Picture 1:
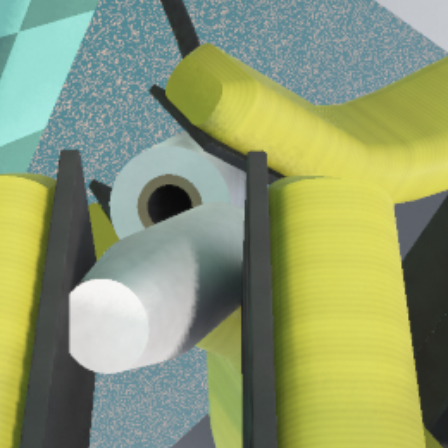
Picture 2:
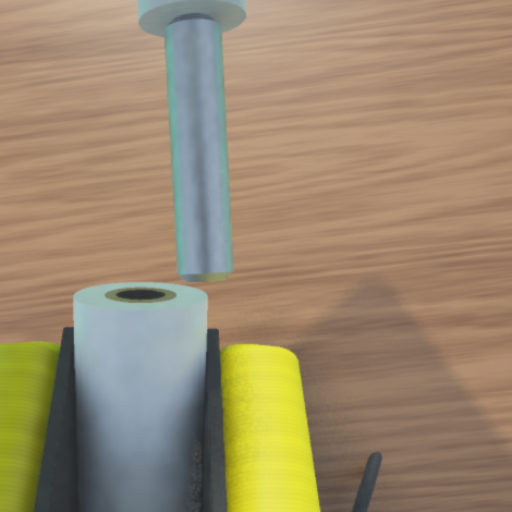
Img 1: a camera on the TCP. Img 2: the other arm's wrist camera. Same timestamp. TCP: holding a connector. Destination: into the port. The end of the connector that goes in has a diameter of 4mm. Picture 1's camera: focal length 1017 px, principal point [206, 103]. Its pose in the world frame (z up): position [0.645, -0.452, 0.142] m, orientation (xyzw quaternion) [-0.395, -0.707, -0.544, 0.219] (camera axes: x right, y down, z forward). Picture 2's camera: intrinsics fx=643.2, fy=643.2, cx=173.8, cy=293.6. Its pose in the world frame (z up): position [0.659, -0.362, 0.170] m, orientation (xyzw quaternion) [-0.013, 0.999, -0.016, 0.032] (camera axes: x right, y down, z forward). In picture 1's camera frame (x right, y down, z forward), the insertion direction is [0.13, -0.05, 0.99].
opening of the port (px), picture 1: [169, 207]
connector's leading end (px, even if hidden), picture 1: [276, 218]
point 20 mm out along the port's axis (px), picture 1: [123, 249]
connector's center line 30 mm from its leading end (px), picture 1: [164, 288]
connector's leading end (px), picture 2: [206, 280]
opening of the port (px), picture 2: [140, 294]
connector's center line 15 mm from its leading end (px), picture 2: [194, 65]
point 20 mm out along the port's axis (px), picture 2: [140, 45]
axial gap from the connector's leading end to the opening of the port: 2.9 mm
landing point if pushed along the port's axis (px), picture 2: [205, 320]
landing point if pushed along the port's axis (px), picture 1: [278, 213]
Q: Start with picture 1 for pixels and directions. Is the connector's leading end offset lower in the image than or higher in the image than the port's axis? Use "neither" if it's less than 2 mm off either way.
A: neither
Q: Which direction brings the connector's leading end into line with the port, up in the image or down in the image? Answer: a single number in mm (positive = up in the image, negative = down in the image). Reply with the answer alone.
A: 0.4
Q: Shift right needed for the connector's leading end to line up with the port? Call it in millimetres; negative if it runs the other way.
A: -9.9
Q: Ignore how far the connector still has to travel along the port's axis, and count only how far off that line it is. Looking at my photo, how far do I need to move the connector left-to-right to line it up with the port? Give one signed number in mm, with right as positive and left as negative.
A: -9.9 mm
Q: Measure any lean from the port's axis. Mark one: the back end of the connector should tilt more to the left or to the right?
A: right
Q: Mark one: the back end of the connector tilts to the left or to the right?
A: left
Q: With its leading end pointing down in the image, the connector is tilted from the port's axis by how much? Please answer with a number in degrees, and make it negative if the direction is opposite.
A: 1.2
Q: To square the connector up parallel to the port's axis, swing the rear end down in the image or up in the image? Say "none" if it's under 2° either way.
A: none
